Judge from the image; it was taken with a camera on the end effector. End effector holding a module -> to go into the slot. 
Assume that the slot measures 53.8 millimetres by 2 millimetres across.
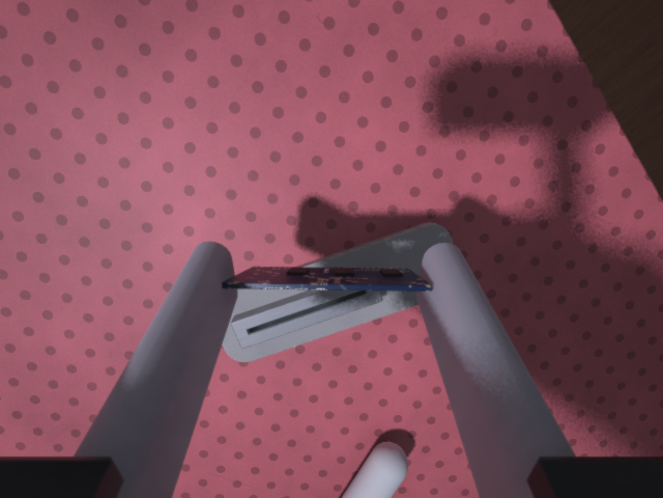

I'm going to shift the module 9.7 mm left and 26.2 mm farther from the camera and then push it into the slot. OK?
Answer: Not yet. Swing the module's rear end 4° right and 9° farther from the camera, pivoting on its leading end. Roll it 19° counterclockwise, as seen from its rear end. Then make that move, and slide it straight in.
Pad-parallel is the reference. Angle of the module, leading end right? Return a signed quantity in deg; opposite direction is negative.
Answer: +2
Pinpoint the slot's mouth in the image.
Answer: [306, 312]
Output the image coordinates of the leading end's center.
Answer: [330, 269]
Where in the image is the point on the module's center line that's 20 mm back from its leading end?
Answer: [328, 278]
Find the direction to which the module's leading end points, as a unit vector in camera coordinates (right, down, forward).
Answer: [0.03, -0.07, 1.00]
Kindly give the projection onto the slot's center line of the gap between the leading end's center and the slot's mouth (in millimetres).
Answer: 25.8
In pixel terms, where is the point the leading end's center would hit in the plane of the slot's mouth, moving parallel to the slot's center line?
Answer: [327, 251]
